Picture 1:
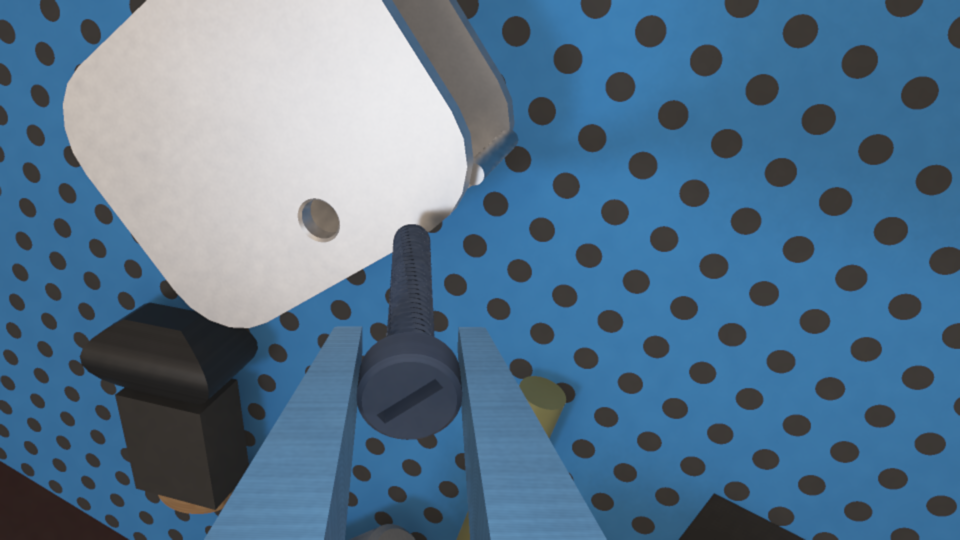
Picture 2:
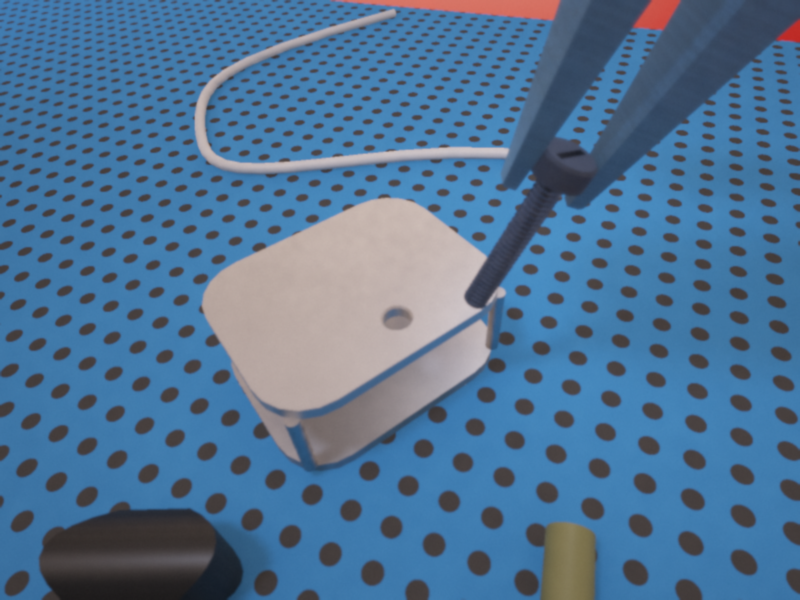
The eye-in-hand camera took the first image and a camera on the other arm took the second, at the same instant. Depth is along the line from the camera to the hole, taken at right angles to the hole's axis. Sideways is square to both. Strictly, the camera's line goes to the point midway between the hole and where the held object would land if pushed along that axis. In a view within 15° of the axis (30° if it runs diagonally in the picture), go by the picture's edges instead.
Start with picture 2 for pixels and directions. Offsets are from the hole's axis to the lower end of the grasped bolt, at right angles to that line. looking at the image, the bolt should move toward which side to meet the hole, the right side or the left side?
the left side

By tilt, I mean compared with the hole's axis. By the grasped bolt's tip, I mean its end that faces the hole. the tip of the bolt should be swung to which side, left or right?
right

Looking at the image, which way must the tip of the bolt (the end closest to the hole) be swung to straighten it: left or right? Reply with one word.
right

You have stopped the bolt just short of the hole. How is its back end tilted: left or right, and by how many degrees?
Right, 22°

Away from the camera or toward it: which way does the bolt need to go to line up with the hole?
toward

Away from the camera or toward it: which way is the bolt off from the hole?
away

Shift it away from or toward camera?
Toward
